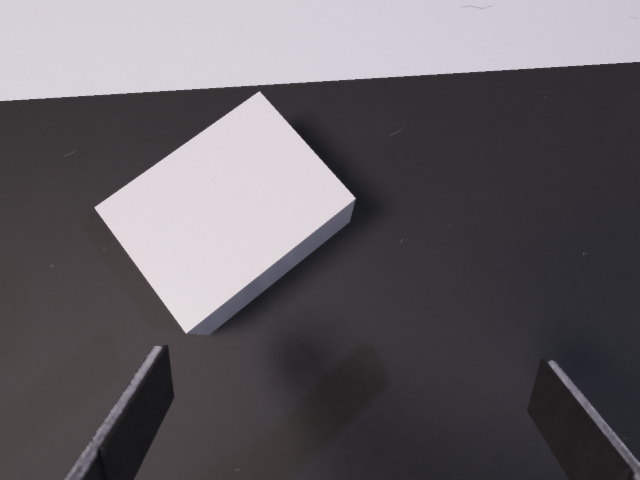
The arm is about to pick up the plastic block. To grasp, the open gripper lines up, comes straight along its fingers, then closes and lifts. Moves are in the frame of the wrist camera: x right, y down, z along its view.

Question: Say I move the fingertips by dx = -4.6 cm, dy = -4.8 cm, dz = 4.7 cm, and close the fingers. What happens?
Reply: It's held firmly, and lifts cleanly.

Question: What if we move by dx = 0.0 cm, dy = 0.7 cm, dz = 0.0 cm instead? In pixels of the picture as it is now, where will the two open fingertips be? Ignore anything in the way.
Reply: (171, 396) and (533, 410)

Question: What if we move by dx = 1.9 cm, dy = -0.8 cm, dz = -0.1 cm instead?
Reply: (235, 343) and (602, 357)

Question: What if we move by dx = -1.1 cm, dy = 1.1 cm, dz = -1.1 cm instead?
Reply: (115, 429) and (514, 444)

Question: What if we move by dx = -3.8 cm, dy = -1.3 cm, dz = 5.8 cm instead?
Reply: (132, 298) and (374, 307)

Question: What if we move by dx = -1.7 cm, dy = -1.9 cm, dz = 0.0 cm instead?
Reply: (111, 305) and (472, 318)

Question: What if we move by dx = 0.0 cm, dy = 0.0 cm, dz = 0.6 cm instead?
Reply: (179, 364) and (522, 377)
